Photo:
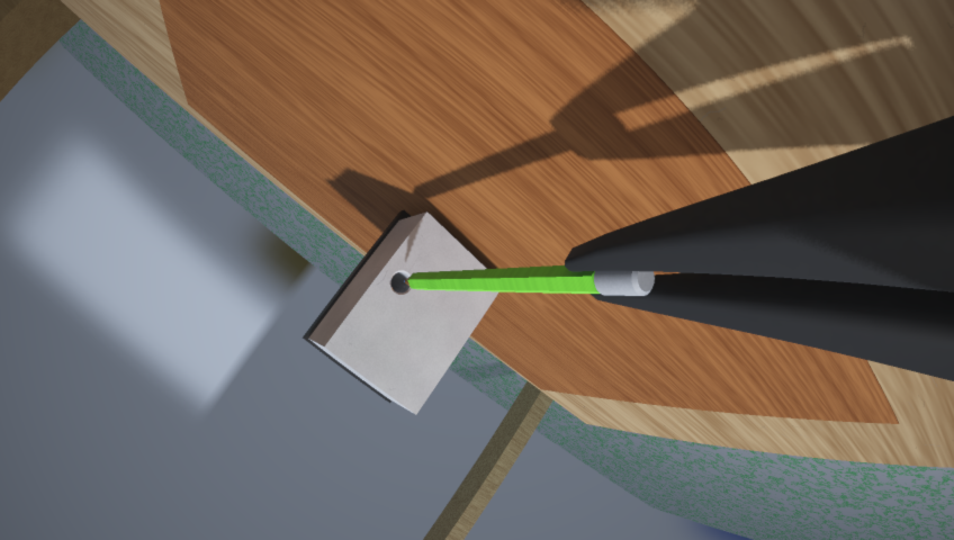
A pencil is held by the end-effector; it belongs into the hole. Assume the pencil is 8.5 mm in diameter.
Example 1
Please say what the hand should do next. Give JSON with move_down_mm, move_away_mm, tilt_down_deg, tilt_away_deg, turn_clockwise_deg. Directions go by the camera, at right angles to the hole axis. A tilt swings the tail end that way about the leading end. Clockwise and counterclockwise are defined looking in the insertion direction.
{"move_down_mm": 0.6, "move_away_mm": 0.5, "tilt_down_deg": 0, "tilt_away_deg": 0, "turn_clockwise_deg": 0}
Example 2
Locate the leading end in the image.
(404, 281)
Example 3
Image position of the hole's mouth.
(401, 282)
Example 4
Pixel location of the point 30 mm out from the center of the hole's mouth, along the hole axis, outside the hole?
(426, 282)
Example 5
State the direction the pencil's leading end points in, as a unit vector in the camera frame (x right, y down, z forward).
[-0.50, 0.02, 0.87]
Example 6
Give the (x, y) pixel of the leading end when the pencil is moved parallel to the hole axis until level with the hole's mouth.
(400, 281)
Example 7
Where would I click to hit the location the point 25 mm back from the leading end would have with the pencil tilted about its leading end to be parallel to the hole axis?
(426, 281)
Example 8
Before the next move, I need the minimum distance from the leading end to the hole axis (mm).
0.8
